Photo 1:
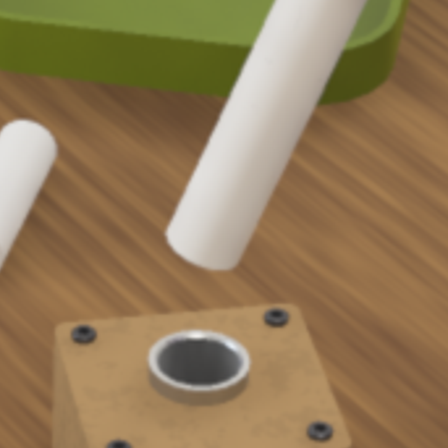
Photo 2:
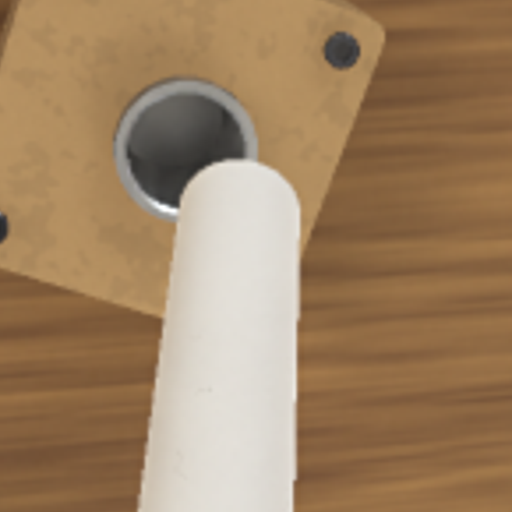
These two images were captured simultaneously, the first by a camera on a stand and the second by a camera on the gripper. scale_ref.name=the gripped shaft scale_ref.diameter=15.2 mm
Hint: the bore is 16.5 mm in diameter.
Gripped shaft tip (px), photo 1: (203, 245)
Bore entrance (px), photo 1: (199, 360)
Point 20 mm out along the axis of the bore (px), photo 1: (203, 277)
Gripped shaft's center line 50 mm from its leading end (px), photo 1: (302, 38)
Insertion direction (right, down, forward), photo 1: [0.01, 0.81, 0.59]
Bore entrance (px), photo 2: (187, 153)
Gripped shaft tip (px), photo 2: (239, 213)
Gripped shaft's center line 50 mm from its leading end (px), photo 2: (219, 471)
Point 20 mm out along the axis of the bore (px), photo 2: (202, 187)
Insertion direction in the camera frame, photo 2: [-0.16, -0.37, 0.91]
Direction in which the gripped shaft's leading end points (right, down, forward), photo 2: [0.01, -0.63, 0.78]
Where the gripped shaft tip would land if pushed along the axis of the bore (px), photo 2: (217, 169)
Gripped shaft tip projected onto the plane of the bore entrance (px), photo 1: (197, 345)

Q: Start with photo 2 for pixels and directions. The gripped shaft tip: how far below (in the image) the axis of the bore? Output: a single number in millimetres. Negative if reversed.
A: 2

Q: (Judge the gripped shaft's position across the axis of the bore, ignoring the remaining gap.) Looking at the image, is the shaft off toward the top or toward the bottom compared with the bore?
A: It's off toward the bottom of the image.

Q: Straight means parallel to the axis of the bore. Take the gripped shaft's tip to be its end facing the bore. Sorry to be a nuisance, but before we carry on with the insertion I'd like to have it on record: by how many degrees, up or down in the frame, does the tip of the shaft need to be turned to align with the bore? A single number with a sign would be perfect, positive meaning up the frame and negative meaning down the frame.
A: -17°

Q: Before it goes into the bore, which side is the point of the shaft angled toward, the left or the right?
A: It's angled toward the right.

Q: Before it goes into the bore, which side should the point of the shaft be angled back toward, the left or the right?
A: It should be angled back toward the left.

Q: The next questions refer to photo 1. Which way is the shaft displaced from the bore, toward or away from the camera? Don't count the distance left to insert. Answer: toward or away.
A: away
